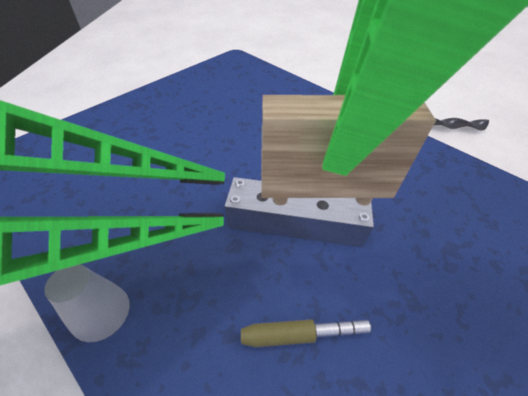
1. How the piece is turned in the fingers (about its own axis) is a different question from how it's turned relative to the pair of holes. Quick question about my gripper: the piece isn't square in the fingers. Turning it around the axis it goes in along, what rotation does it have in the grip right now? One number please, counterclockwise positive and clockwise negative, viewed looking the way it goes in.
10°

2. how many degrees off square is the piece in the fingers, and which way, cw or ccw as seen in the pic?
10° ccw

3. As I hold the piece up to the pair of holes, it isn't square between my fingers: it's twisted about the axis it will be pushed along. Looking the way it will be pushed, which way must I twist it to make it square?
Clockwise

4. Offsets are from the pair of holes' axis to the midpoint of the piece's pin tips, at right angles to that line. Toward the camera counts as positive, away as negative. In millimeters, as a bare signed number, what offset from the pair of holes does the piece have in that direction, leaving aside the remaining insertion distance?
30.3

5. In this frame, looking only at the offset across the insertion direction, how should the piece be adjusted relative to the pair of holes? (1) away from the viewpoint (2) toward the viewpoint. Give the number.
1

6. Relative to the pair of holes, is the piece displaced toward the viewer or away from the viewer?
Toward the viewer

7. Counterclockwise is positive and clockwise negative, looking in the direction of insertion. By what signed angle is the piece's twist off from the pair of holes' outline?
+10°

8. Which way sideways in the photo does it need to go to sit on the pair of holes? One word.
left

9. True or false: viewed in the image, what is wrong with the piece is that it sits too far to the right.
True

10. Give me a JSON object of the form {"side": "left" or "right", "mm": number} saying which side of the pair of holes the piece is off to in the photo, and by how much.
{"side": "right", "mm": 15.1}
